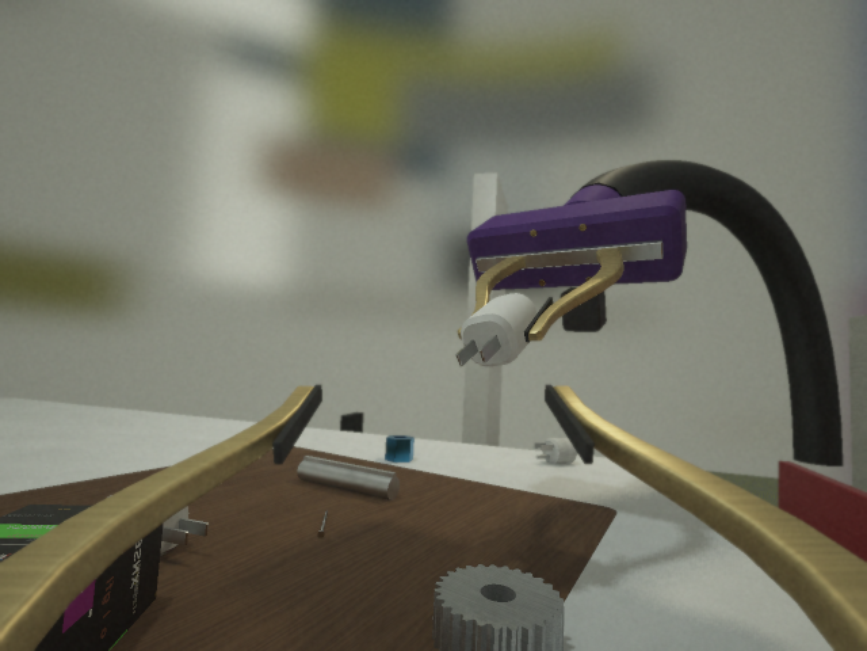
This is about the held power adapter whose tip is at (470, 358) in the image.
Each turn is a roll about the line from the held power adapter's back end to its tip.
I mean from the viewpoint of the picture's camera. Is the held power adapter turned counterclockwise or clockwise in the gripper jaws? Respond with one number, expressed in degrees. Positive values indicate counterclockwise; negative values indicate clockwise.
+11

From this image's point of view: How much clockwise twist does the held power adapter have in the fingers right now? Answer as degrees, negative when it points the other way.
-11
